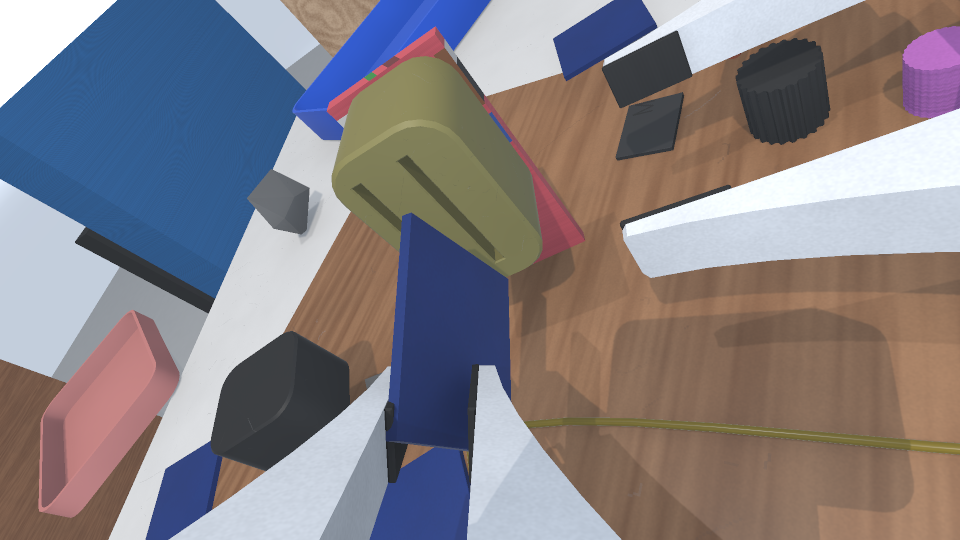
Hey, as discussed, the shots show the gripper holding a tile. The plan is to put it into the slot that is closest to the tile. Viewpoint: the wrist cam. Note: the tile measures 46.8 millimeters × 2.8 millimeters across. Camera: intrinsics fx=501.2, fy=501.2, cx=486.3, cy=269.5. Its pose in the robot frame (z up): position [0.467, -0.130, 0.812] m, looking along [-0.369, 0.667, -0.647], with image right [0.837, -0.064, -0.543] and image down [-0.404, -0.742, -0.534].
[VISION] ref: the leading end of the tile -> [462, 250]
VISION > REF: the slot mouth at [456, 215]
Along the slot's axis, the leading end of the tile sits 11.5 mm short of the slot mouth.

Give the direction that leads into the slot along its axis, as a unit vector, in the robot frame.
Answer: [0.03, 1.00, 0.00]
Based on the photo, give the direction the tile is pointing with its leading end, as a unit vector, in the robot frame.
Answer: [0.21, 0.95, 0.22]
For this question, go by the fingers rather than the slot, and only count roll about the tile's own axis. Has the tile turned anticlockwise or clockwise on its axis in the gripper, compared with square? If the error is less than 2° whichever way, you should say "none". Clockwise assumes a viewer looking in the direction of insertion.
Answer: Anticlockwise
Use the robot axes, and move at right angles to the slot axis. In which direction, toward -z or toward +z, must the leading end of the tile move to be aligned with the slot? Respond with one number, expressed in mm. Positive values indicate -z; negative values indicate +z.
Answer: -2.9
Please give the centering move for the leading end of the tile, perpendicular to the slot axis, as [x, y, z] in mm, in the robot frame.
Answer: [0.2, 0.0, 2.9]
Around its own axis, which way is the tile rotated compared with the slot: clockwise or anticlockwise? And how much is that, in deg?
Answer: 1.1° clockwise
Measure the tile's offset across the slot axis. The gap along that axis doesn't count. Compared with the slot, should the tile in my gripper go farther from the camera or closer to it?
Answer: It should go closer to the camera.
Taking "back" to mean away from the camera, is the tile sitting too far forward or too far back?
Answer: too far back
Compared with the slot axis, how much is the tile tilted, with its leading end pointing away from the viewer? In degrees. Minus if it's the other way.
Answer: -16.8
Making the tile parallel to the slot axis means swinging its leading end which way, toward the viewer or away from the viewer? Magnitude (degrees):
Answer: 16.8° away
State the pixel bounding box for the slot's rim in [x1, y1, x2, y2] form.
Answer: [397, 156, 504, 262]
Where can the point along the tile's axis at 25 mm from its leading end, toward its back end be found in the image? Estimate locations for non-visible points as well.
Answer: [460, 339]
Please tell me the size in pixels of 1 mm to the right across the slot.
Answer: 3.5
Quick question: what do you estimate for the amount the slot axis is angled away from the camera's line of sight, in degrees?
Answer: 42.7
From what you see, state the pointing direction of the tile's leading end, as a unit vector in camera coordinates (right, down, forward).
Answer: [0.00, -0.91, 0.41]
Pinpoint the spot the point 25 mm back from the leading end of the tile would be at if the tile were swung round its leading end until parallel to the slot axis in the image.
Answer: [463, 326]
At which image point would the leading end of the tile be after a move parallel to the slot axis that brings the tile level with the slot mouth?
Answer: [461, 221]
